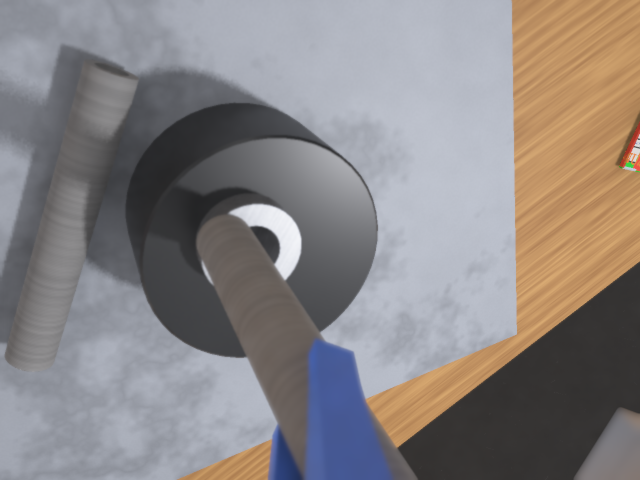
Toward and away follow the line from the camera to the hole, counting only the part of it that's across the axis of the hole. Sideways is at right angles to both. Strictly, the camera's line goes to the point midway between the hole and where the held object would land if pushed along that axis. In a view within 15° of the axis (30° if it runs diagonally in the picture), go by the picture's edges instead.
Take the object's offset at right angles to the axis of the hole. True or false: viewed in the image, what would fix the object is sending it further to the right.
True
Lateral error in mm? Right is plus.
-5.5 mm
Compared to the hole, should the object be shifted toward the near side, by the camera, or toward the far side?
Toward the far side, 8.7 mm.
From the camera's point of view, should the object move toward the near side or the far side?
Toward the far side.
